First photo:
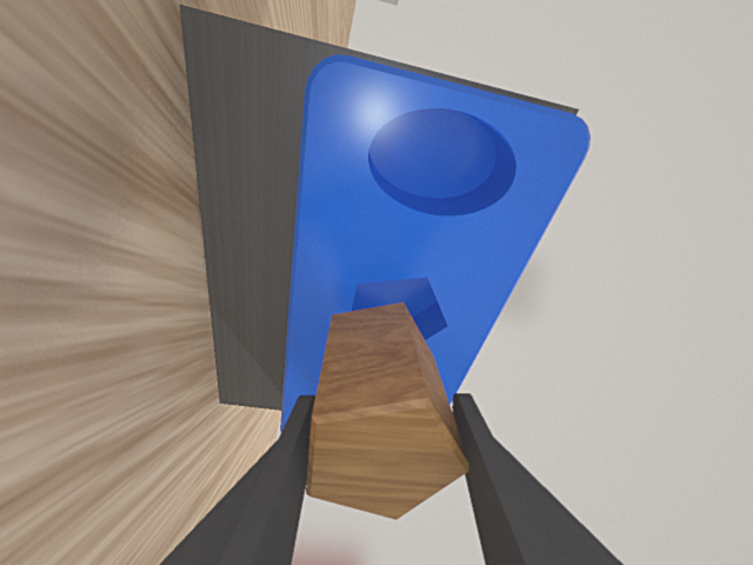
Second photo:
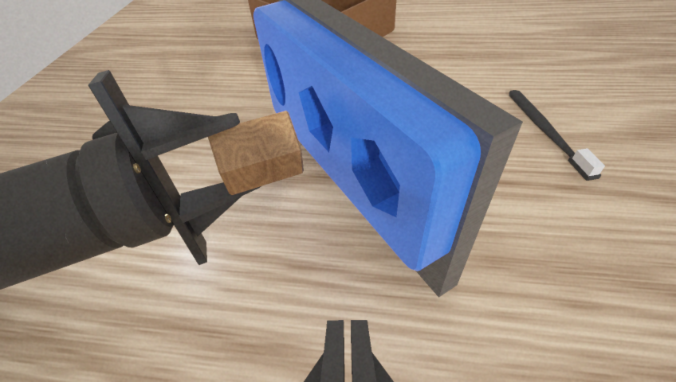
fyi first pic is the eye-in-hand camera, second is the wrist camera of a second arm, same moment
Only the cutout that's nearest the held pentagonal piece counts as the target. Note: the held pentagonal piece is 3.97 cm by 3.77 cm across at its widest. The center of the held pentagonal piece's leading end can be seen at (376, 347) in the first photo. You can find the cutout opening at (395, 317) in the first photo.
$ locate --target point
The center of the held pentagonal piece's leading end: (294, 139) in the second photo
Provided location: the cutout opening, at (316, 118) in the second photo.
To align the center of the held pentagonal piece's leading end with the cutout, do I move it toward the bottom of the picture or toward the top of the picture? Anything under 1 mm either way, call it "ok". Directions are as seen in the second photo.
Up
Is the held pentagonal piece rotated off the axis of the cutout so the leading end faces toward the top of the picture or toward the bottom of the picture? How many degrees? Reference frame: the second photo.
Down, 6°
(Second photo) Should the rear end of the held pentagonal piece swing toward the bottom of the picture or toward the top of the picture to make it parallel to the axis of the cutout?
Down
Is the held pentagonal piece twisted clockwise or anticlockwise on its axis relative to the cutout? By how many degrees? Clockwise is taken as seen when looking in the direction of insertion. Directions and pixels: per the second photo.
Anticlockwise, 4°
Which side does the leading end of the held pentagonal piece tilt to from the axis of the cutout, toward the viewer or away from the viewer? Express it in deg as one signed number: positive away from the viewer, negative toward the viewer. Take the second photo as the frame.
-8
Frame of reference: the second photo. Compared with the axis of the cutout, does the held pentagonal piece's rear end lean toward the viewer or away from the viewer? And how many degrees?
Away, 8°
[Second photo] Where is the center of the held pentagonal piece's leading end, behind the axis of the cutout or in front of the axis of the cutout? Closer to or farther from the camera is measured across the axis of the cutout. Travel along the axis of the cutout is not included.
Behind
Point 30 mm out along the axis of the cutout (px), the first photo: (401, 376)
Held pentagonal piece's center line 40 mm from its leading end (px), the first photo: (382, 443)
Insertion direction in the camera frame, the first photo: [-0.01, -0.55, 0.84]
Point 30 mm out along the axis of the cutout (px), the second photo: (270, 136)
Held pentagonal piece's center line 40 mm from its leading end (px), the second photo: (228, 158)
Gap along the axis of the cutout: 17 mm
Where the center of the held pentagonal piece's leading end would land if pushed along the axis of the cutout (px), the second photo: (318, 130)
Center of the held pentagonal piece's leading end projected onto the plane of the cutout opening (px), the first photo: (375, 317)
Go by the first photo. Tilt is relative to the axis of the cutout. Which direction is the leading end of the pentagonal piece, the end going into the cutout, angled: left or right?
left
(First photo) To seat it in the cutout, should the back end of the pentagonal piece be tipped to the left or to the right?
left
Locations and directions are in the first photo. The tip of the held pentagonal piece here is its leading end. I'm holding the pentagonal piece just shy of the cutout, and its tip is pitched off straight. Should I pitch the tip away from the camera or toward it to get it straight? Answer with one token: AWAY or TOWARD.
TOWARD
